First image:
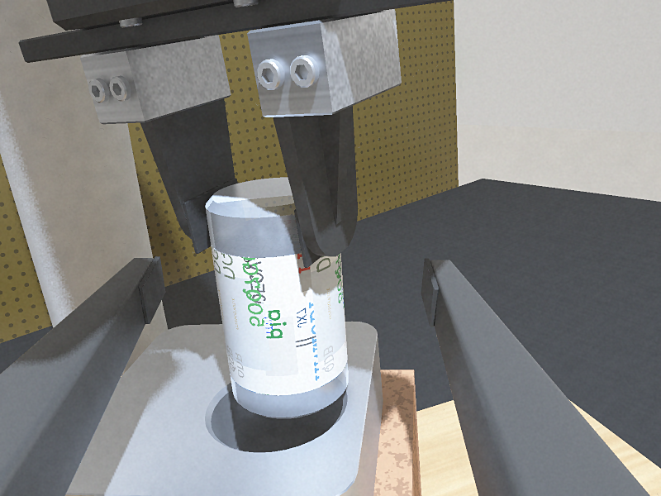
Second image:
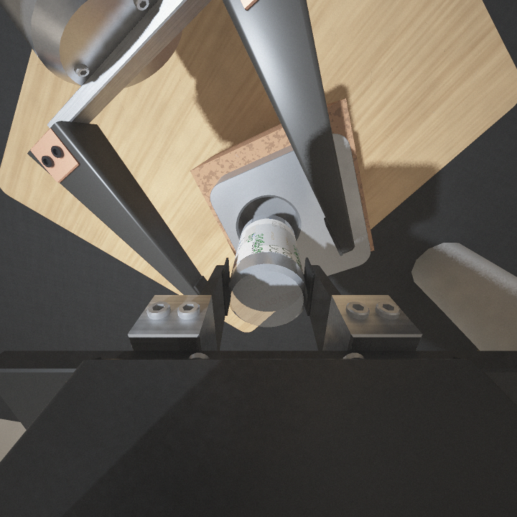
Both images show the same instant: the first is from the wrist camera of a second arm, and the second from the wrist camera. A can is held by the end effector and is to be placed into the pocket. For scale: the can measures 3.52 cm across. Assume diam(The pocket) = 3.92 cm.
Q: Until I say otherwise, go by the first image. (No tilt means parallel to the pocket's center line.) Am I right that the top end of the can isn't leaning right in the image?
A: No

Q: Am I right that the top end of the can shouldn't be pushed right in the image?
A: Yes
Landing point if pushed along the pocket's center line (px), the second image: [267, 238]
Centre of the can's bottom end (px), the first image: [291, 386]
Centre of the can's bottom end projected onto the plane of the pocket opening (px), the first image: [292, 390]

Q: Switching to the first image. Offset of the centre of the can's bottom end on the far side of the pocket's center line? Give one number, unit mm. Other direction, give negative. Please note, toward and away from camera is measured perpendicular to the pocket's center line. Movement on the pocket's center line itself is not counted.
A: +5.3

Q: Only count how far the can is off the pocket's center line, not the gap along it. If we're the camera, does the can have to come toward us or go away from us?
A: toward us
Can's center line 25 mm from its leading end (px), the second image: [267, 258]
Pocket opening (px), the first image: [276, 403]
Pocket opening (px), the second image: [268, 227]

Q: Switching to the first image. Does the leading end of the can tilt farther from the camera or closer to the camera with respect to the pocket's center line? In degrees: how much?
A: 1° farther
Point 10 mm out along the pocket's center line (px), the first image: [272, 374]
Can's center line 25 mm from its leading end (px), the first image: [283, 313]
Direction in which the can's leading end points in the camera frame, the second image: [0.04, -0.51, 0.86]
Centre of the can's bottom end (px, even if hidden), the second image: [267, 239]
